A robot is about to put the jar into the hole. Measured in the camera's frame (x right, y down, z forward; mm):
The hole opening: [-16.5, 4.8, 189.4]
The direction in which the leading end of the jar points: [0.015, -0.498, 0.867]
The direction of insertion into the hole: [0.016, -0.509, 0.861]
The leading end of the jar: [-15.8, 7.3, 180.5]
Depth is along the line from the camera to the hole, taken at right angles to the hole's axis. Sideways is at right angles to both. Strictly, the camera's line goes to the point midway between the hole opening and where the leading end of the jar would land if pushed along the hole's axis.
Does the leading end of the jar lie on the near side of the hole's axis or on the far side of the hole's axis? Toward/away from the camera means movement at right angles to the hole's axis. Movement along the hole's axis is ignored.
near side
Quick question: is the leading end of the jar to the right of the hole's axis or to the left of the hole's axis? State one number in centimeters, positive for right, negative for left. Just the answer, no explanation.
0.0
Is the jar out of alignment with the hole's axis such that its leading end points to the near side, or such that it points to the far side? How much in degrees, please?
far side, 1°
